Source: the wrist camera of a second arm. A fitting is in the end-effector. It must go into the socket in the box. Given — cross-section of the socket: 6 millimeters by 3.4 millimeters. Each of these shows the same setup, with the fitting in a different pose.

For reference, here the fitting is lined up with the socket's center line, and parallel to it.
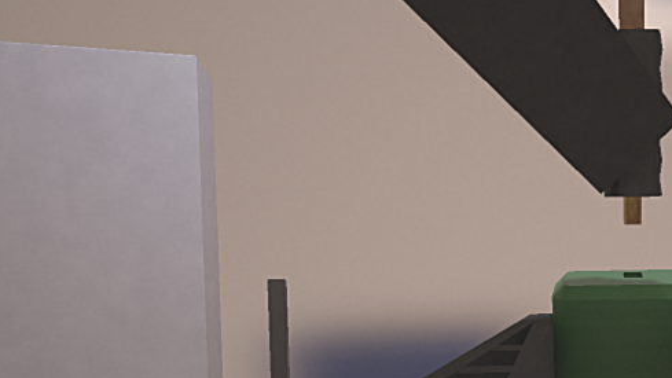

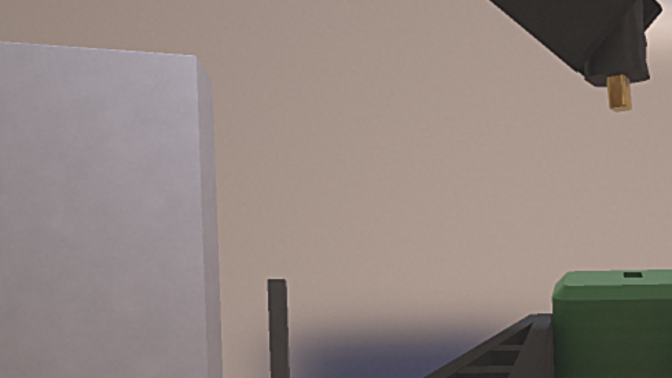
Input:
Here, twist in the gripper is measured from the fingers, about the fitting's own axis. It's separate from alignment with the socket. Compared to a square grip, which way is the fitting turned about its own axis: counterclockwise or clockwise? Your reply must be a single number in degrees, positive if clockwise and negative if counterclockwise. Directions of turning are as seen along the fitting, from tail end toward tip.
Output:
1

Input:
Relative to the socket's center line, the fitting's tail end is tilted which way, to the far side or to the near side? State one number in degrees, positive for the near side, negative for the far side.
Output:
-6

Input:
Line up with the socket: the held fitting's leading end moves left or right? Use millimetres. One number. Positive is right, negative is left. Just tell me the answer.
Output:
1.8

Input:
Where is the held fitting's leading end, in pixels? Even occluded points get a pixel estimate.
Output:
(621, 109)

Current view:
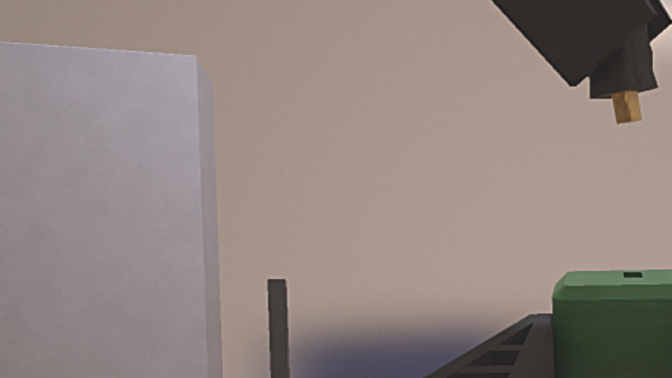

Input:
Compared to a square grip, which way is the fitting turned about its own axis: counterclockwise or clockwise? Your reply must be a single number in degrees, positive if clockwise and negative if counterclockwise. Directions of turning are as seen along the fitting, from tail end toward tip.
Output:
10

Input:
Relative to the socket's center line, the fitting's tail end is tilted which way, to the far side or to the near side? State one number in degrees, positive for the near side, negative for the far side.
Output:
-1

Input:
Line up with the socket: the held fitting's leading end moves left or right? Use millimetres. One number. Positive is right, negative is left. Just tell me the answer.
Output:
0.4

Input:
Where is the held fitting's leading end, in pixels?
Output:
(629, 122)

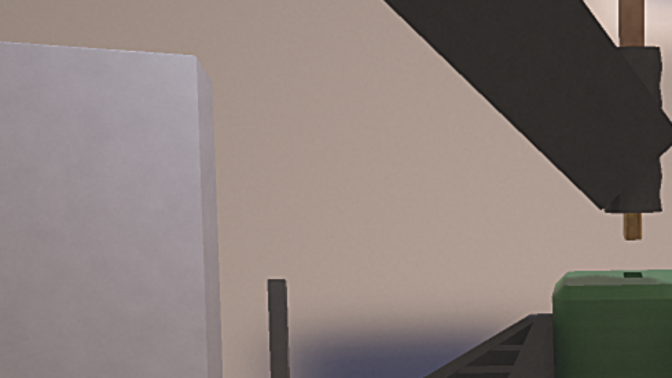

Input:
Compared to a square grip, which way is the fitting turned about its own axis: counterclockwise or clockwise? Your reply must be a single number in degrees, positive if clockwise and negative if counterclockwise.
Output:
0

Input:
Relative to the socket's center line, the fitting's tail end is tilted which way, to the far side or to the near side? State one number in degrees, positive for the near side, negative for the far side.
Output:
0

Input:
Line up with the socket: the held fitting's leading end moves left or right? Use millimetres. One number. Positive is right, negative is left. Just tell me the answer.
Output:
0.0

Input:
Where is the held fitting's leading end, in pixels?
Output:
(632, 238)

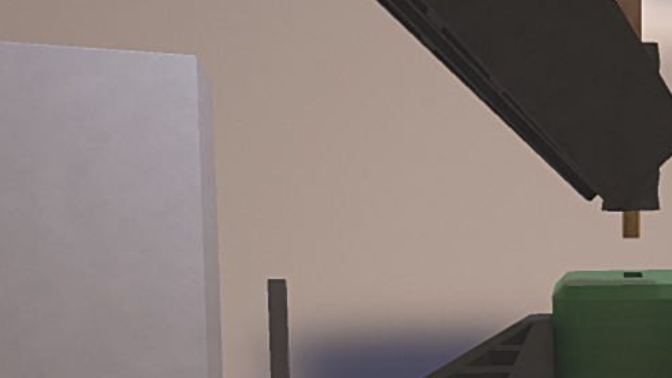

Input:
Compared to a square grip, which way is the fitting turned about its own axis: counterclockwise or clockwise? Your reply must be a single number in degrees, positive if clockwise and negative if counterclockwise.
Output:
20

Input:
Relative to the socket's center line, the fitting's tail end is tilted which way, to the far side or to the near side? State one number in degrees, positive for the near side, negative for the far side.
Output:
0

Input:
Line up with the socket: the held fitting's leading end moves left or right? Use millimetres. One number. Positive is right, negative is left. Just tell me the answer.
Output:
0.2

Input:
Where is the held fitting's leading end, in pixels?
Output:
(631, 236)

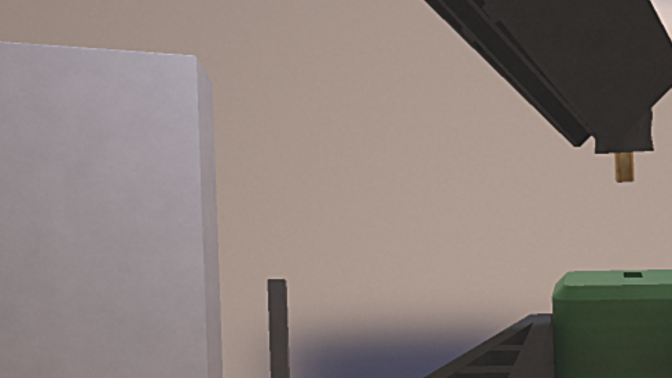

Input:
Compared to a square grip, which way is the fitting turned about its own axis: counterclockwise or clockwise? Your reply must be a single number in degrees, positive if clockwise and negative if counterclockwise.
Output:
17

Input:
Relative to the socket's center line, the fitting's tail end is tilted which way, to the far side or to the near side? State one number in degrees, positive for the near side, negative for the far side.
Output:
0

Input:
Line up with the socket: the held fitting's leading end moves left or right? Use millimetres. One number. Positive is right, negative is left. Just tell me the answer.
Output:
1.3

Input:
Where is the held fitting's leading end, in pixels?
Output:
(624, 181)

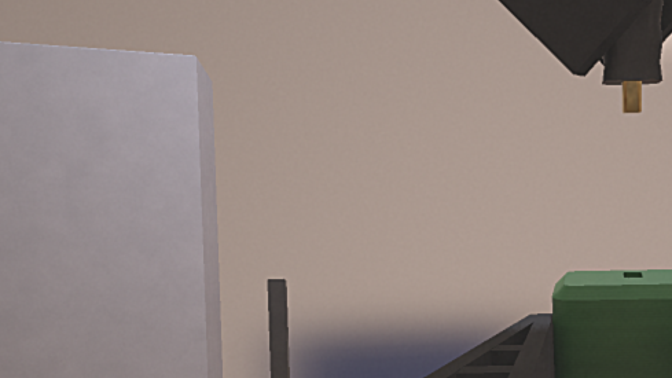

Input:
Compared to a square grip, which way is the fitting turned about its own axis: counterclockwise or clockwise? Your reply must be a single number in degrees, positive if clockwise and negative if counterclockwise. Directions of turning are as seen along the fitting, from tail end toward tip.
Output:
-27

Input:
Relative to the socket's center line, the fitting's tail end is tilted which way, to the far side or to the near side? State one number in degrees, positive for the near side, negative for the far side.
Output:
0

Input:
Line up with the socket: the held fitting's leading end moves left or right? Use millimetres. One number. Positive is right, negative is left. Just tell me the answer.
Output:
0.0

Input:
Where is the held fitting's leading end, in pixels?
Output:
(631, 112)

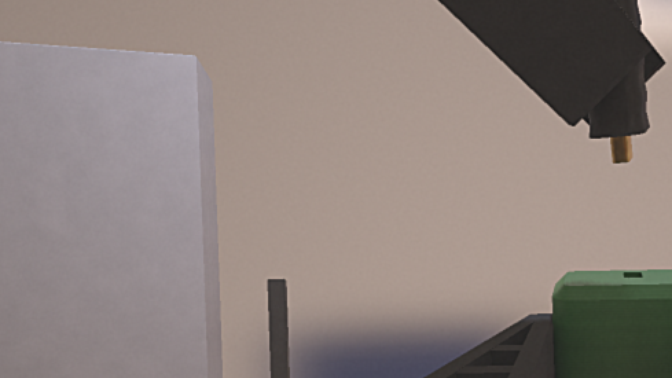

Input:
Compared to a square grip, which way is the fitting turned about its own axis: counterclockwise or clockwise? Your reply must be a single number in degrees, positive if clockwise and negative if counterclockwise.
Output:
-1

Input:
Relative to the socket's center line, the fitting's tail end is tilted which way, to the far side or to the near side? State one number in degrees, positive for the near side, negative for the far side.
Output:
8

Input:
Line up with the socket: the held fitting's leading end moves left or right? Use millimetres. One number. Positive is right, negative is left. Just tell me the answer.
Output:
1.6

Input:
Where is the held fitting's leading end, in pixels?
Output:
(622, 160)
